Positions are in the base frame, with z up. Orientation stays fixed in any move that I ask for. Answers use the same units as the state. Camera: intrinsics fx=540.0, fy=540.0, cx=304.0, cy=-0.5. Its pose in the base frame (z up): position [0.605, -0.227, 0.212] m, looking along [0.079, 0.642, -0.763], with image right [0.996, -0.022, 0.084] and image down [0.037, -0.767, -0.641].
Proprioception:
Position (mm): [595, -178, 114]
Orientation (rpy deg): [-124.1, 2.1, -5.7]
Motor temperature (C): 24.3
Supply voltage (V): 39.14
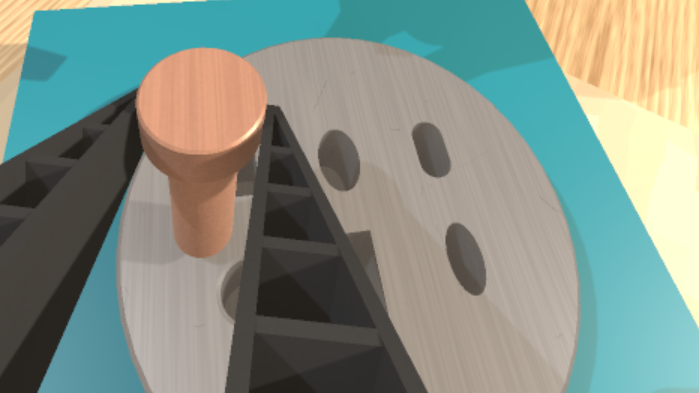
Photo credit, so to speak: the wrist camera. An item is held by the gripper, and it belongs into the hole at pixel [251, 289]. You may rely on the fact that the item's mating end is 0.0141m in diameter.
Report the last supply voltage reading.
39.14 V
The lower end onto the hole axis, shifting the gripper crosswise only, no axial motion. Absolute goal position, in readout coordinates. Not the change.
[607, -190, 114]
